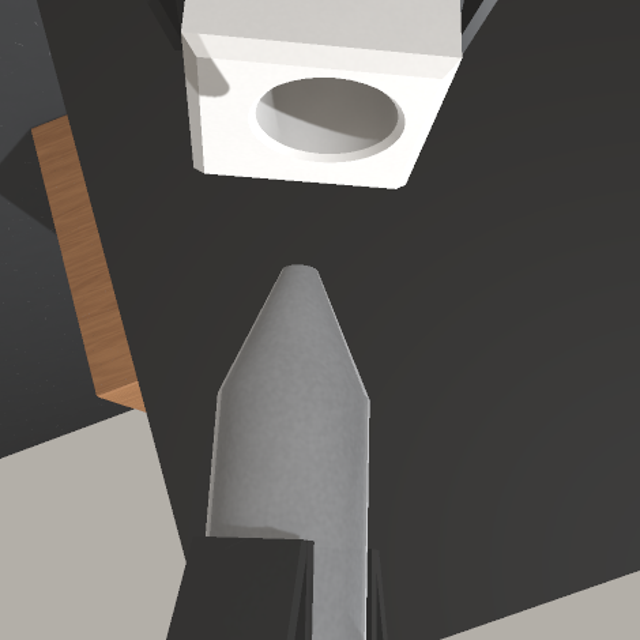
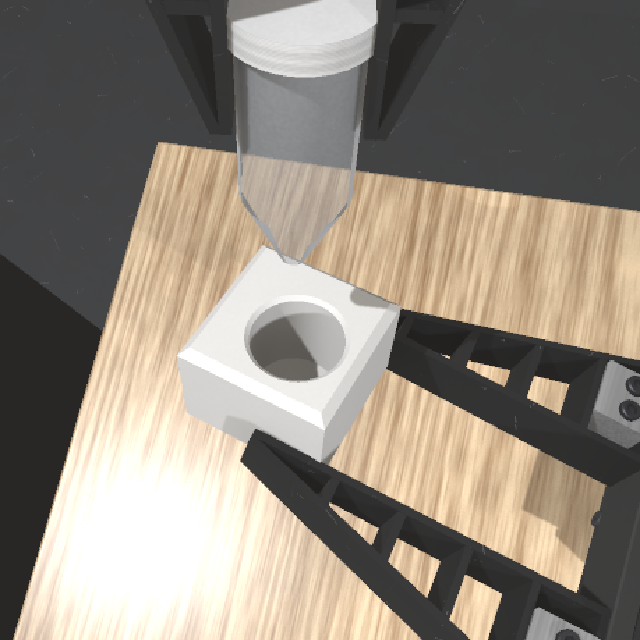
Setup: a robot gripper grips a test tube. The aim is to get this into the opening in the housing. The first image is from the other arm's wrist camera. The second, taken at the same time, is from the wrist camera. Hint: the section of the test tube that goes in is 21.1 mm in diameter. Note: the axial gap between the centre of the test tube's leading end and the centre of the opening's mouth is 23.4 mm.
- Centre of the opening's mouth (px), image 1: (326, 123)
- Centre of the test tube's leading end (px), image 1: (300, 271)
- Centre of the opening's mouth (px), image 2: (297, 336)
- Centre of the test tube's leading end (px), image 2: (293, 255)
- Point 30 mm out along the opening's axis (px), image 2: (302, 249)
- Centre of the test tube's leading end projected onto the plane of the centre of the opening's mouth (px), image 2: (290, 322)
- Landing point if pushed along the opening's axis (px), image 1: (306, 133)
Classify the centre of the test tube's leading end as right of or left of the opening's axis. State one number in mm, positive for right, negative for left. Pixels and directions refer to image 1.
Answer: -3.0
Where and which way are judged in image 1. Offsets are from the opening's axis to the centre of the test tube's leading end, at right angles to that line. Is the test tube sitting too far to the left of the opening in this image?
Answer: Yes
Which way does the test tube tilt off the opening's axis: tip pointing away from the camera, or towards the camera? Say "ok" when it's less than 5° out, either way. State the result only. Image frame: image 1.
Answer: ok
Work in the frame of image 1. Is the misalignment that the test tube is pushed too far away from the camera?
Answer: Yes
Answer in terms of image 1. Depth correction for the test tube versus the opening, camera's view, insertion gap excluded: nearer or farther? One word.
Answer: nearer
